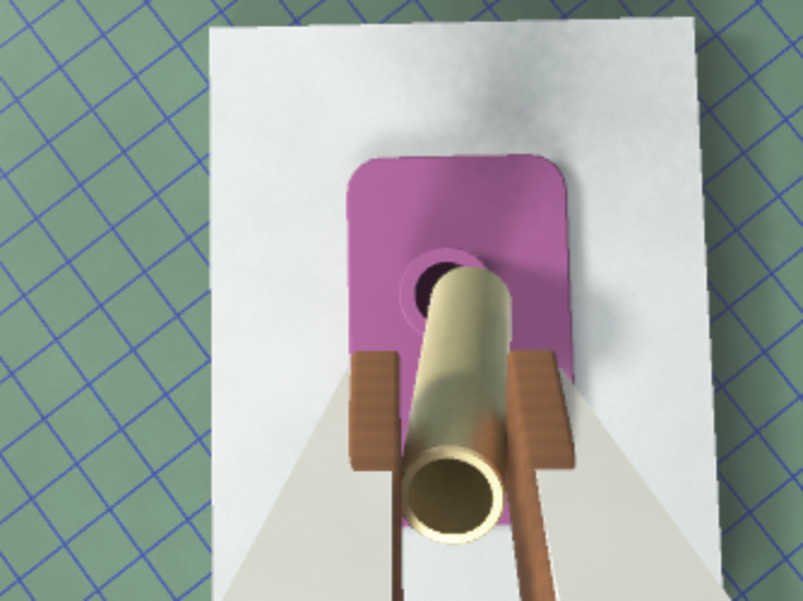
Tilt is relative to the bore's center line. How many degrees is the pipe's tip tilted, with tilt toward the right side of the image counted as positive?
5°
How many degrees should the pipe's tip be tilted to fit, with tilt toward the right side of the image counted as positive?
-5°
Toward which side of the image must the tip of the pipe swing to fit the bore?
Left
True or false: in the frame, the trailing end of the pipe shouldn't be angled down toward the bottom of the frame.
True
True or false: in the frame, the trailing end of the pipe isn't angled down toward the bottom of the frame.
False
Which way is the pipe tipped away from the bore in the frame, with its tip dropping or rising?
rising
